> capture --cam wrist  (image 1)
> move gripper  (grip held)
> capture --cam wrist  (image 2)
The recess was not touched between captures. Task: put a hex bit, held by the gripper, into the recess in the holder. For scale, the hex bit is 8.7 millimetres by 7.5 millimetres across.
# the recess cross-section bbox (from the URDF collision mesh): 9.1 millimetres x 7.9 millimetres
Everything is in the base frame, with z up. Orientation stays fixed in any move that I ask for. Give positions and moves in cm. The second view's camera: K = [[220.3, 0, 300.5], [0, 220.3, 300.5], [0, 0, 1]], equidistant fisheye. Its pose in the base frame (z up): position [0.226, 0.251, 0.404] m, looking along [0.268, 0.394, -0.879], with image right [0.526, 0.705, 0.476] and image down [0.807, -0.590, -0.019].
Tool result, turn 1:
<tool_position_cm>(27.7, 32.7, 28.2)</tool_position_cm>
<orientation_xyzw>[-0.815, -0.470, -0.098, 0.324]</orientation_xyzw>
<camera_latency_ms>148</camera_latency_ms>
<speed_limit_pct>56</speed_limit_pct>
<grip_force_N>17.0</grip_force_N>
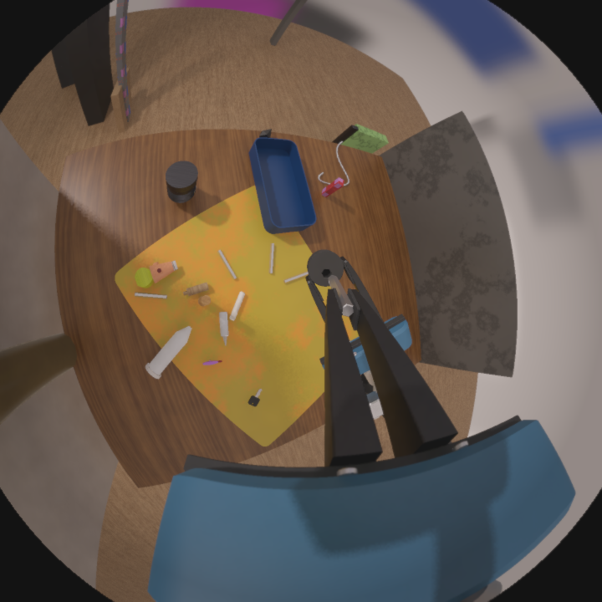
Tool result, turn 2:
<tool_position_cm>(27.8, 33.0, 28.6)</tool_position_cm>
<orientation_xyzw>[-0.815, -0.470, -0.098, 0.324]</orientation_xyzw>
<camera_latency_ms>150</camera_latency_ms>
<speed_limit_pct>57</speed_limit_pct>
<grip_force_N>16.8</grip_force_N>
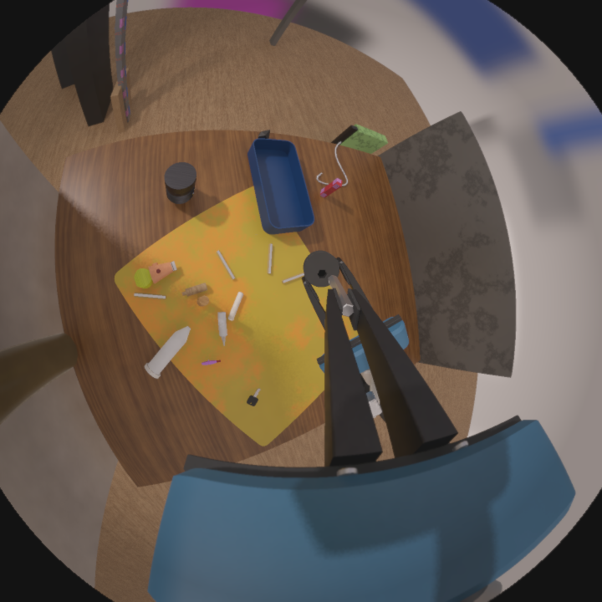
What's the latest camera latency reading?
150 ms

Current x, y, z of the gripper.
(27.8, 33.0, 28.6)
